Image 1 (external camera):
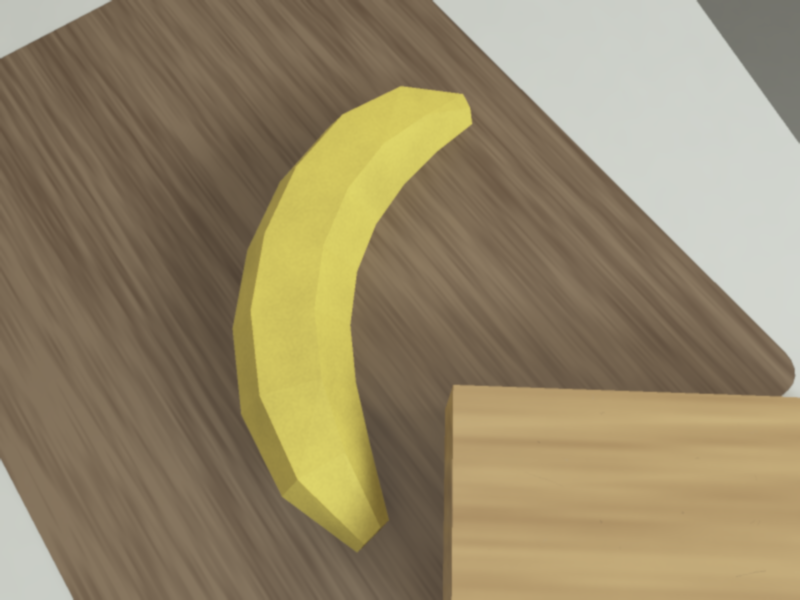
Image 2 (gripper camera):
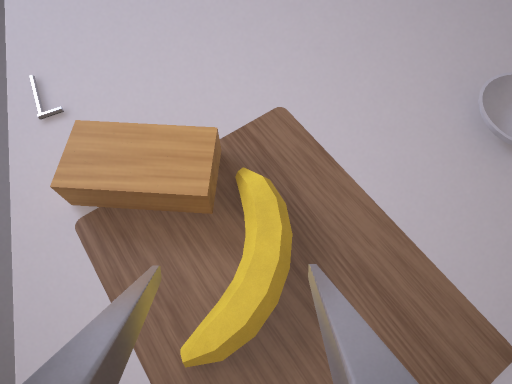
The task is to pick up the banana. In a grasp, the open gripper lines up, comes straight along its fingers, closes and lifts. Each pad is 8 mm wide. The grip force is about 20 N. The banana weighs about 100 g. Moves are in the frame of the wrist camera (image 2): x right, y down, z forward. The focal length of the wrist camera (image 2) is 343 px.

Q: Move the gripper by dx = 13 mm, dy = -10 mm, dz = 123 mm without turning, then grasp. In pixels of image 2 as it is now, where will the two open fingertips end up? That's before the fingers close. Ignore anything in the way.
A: (220, 223) and (300, 222)

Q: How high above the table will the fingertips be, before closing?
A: 10 mm

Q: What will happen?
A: It's held firmly, and lifts cleanly.

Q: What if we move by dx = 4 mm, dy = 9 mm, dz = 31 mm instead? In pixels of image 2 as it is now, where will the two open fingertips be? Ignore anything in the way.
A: (185, 275) and (307, 274)

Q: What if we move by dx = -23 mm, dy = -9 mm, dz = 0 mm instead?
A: (107, 250) and (254, 248)

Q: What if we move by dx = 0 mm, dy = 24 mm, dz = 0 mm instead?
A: (161, 328) and (308, 326)

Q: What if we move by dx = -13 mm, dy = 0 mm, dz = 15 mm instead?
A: (143, 264) and (277, 263)

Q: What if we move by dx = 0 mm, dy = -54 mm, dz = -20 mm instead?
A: (146, 141) and (316, 139)

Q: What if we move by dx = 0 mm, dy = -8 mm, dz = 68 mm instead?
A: (190, 235) and (291, 233)

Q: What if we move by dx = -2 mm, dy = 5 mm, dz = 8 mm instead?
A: (161, 279) and (301, 278)
